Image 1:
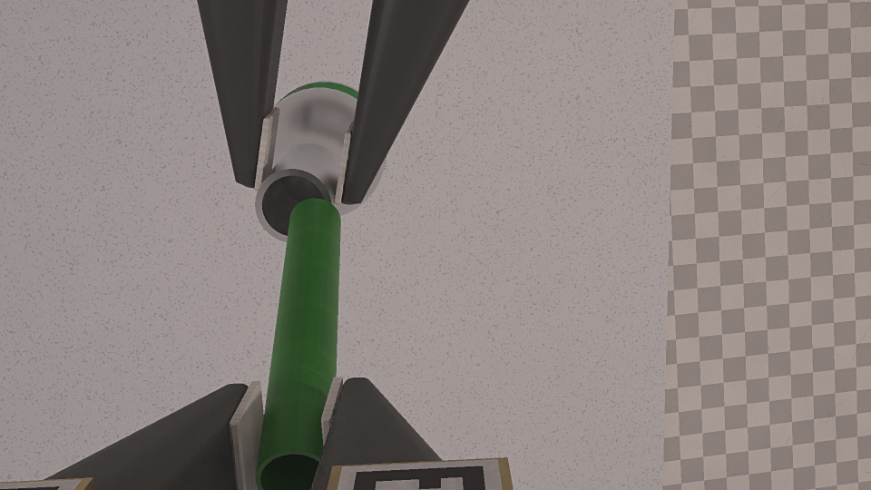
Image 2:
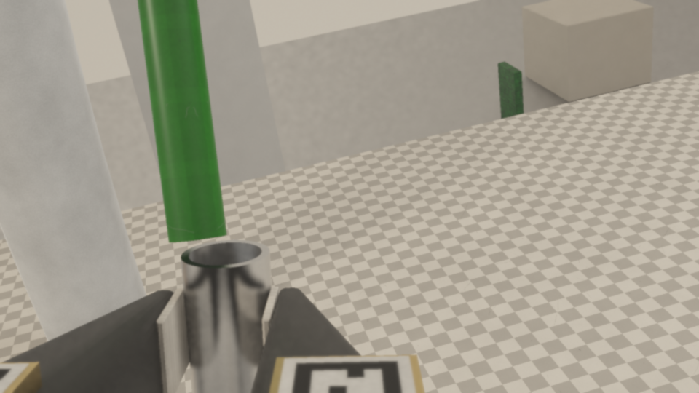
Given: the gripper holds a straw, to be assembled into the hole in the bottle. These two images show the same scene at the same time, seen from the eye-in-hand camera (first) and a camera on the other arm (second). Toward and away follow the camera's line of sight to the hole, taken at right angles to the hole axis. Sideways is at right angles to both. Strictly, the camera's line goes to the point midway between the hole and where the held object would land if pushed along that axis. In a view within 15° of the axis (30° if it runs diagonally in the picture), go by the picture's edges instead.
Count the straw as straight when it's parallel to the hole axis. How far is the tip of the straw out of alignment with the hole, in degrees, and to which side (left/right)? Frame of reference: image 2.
3 degrees, right

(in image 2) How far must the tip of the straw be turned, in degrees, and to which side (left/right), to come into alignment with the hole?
3 degrees, left

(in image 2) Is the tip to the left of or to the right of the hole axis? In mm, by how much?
left, 4.9 mm

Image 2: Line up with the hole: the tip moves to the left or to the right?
right

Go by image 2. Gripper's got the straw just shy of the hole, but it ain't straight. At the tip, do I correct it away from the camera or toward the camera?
Away

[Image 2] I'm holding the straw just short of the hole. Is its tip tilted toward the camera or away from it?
Toward the camera.

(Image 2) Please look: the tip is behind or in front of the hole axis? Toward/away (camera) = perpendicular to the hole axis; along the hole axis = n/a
behind

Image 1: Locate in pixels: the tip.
(315, 221)

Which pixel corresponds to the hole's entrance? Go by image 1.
(293, 206)

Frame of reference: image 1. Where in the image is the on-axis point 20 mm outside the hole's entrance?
(280, 231)

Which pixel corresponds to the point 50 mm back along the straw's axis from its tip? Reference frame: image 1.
(304, 360)

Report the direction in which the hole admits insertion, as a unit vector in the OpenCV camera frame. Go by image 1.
[-0.02, -0.29, 0.96]

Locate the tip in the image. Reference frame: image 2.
(198, 238)

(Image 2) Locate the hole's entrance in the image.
(225, 253)

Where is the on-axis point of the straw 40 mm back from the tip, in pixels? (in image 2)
(171, 27)

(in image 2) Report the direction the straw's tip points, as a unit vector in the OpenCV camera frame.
[0.12, 0.99, 0.04]

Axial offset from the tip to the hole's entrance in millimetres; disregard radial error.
2.5 mm

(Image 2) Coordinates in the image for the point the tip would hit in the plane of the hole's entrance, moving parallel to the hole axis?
(199, 251)

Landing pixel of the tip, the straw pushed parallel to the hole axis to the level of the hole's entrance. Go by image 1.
(316, 218)
